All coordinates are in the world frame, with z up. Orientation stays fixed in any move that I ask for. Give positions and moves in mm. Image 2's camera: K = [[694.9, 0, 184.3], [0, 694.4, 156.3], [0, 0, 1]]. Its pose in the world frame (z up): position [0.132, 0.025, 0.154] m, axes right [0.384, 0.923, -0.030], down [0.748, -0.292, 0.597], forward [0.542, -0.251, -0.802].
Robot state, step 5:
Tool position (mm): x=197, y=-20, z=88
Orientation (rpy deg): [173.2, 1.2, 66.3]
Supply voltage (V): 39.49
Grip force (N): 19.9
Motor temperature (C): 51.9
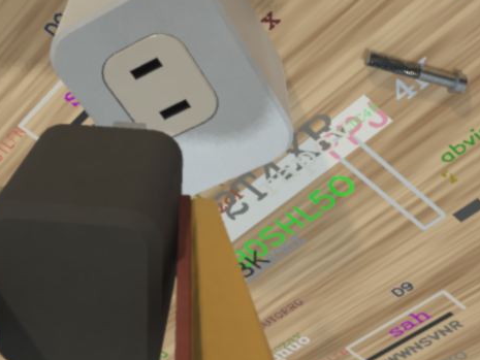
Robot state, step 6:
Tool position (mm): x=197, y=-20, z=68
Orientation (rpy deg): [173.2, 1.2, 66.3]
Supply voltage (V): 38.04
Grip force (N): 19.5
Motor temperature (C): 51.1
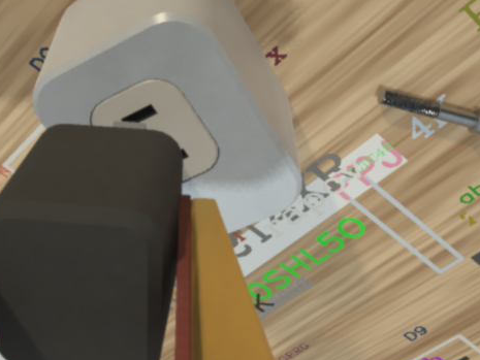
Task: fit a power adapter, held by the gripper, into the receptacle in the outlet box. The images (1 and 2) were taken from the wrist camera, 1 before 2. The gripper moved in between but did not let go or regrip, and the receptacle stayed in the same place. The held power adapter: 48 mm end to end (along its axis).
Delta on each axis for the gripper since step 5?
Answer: x=0, y=0, z=-20
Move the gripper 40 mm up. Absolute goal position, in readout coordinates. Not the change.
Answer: x=197, y=-20, z=108
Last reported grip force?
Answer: 19.5 N
